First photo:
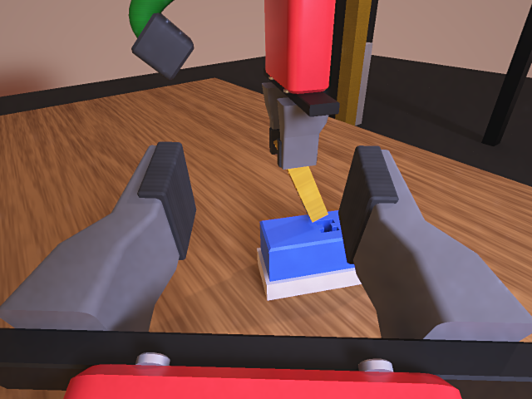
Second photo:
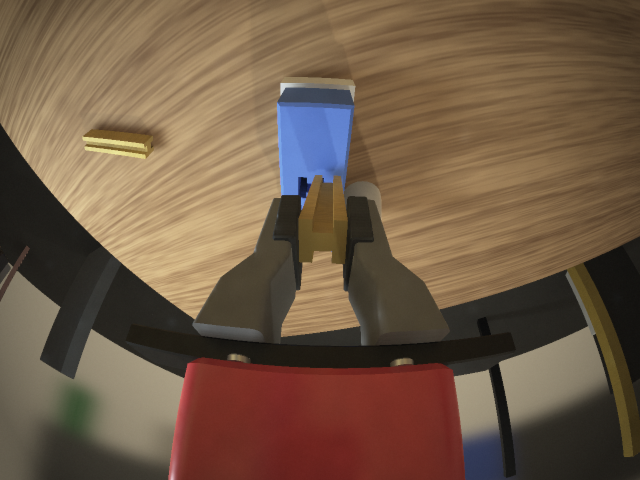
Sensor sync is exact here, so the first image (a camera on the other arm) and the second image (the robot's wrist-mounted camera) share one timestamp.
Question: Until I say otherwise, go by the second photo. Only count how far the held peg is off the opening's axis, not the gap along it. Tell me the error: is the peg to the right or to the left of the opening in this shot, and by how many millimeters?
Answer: To the right, 9.3 millimeters
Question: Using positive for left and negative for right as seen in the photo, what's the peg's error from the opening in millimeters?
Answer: -9.3 mm
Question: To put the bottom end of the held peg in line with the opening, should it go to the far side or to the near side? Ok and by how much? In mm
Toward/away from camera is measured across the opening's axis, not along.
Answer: Far side, 5.6 mm
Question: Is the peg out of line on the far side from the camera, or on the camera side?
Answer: On the camera side, 5.6 mm.
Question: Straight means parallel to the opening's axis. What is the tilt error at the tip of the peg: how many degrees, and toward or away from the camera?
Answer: 23° away from the camera
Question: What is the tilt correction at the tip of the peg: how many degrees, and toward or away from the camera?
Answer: 23° toward the camera
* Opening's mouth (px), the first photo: (327, 225)
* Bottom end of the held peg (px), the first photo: (317, 213)
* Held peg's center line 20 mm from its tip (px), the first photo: (309, 195)
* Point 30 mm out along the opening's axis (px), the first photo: (330, 193)
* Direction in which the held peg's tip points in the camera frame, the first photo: [0.40, 0.70, 0.59]
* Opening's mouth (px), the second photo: (311, 188)
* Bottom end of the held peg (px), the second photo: (327, 187)
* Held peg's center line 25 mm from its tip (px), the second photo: (326, 199)
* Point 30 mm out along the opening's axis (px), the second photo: (308, 223)
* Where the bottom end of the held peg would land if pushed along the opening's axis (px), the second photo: (327, 181)
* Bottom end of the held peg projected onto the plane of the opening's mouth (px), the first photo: (316, 219)
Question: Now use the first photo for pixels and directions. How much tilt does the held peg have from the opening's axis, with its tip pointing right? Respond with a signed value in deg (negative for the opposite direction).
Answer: +20
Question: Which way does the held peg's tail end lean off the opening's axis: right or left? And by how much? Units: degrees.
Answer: Left, 20°
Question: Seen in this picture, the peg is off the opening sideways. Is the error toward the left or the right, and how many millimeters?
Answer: Toward the left, 8.7 mm
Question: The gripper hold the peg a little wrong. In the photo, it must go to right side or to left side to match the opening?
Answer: Right side
